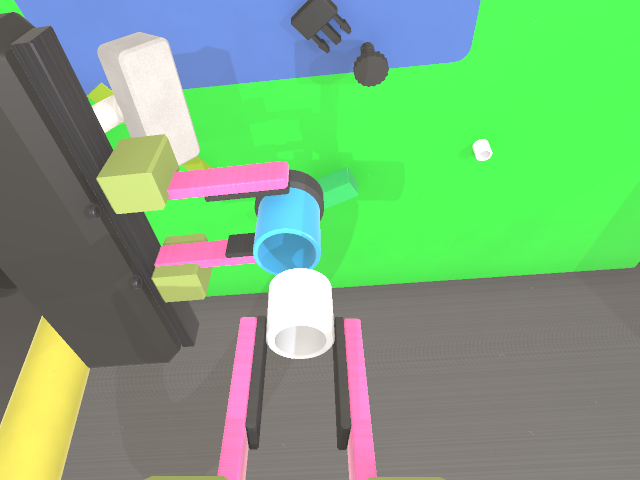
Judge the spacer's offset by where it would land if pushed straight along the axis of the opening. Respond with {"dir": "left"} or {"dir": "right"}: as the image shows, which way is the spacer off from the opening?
{"dir": "right"}
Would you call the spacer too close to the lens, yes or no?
Yes
